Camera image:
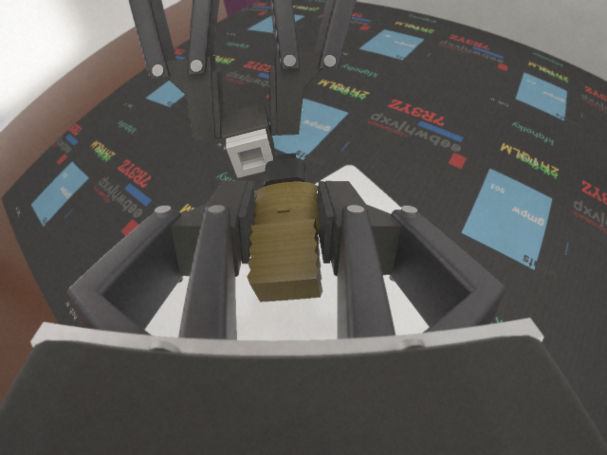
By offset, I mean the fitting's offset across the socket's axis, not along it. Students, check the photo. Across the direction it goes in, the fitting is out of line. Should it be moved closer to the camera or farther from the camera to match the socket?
Closer
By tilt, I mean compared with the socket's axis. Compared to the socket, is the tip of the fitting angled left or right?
Right.
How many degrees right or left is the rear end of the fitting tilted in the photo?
9° left.
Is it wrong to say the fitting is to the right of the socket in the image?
No
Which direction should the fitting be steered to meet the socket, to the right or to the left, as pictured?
It should be steered to the left.
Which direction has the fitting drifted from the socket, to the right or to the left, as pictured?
It has drifted to the right.
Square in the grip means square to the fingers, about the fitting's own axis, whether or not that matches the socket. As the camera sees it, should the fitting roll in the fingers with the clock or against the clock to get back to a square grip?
with the clock
